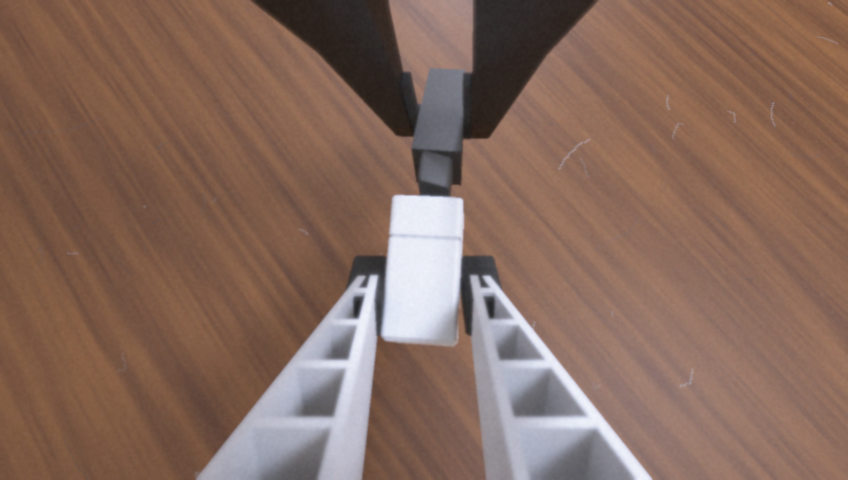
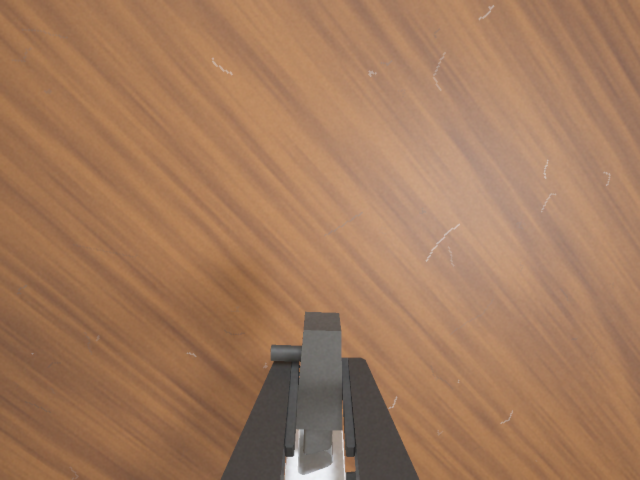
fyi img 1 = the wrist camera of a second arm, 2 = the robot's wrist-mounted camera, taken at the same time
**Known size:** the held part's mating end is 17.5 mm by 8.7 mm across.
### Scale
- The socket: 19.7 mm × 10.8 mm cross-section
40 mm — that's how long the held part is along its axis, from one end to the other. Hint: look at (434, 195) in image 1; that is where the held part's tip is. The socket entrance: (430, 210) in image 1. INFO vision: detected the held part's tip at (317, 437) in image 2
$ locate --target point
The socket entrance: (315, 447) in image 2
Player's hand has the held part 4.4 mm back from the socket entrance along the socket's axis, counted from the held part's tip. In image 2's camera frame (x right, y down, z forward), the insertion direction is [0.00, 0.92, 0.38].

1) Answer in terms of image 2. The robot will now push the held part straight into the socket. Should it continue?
No. Swing the held part's tail end 2° left and 11° toward the camera, pivoting on its leading end. Then slide it straight in.
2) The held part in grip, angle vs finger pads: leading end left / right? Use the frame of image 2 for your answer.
Left
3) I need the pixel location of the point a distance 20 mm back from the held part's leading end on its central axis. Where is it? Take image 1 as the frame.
(441, 137)
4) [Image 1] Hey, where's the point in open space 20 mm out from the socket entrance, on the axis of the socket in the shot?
(434, 144)
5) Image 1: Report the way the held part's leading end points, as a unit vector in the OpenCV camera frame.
[-0.12, 0.91, -0.39]
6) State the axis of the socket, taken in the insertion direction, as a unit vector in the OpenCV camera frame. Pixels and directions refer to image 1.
[-0.07, 0.97, -0.22]
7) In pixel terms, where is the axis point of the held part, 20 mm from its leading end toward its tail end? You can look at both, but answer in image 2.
(319, 380)
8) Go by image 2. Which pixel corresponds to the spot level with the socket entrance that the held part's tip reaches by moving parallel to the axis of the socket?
(317, 447)
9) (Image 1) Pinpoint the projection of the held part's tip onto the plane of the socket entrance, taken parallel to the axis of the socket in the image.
(433, 210)
